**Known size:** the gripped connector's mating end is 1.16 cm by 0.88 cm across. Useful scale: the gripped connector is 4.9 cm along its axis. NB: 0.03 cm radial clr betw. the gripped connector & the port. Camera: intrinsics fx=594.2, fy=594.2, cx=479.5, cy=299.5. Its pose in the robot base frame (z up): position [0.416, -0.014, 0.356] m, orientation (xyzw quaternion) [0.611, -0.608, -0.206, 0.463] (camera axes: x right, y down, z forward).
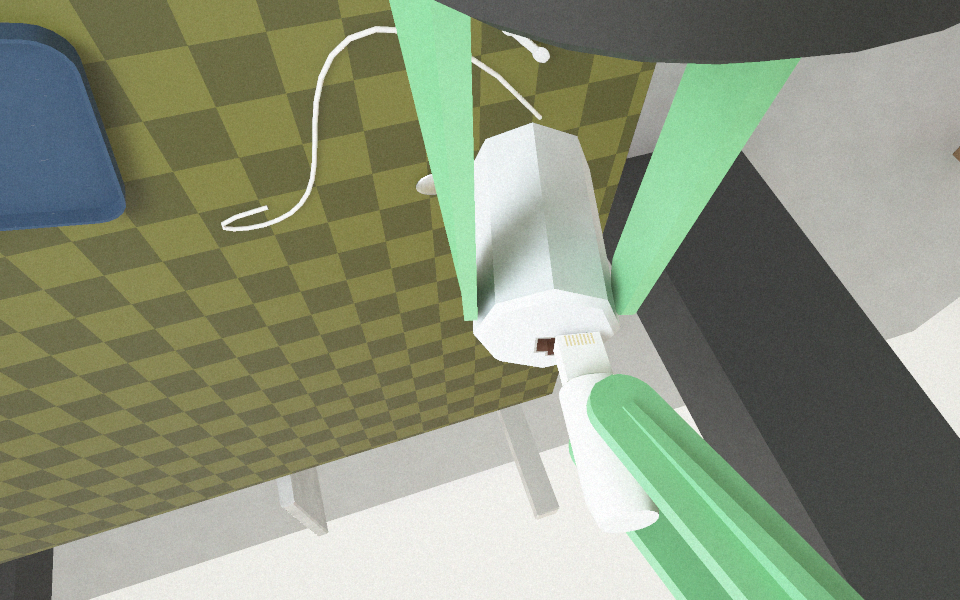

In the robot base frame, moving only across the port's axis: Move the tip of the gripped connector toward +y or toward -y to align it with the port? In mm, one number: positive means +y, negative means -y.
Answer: 2.9
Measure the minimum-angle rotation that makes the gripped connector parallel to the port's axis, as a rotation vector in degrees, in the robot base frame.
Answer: [-4, -8, 2]
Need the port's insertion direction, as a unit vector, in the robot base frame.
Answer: [0.00, -0.28, -0.96]
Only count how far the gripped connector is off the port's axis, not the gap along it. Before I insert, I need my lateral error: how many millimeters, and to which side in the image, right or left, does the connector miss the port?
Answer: 4.6 mm, right
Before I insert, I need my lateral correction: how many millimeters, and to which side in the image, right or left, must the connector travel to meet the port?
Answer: 4.6 mm, left
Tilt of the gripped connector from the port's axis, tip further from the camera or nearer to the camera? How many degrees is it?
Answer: 7° further
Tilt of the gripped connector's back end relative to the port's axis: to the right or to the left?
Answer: right
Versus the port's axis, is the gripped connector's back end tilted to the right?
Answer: yes
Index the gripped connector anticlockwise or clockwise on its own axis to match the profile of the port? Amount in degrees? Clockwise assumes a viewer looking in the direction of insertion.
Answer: 2° anticlockwise
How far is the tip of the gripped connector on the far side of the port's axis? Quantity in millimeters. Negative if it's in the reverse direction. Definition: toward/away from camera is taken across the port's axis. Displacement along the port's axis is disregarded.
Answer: -3.6
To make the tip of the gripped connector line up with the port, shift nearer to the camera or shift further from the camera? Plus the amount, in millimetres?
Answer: 3.6 mm further
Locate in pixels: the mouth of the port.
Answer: (559, 344)
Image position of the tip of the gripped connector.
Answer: (575, 340)
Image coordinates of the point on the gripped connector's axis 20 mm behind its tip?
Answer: (594, 404)
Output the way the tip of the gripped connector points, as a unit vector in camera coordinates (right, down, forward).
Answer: [-0.12, -0.74, 0.66]
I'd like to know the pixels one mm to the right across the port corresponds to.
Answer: 3.7
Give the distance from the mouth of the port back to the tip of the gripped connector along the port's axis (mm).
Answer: 1.5
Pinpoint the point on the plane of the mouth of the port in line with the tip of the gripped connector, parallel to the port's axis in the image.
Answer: (575, 335)
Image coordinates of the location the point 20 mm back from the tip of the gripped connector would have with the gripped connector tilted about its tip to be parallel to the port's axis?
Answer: (586, 410)
